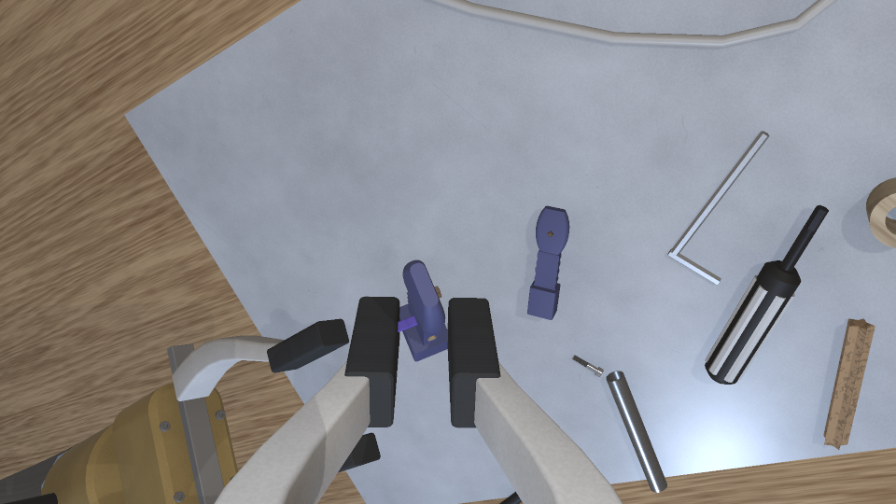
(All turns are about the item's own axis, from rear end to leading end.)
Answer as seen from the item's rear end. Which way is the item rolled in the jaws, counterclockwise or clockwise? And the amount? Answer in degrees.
counterclockwise, 23 deg
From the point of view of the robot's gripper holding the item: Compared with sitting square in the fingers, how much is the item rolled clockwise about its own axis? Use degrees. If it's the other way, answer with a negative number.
-23
